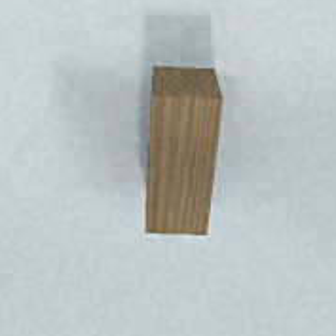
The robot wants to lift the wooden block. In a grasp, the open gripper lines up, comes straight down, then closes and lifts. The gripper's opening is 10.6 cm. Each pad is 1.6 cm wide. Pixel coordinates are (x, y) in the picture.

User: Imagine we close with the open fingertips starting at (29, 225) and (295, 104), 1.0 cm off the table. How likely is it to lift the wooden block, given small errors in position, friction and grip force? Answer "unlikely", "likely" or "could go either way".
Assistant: likely
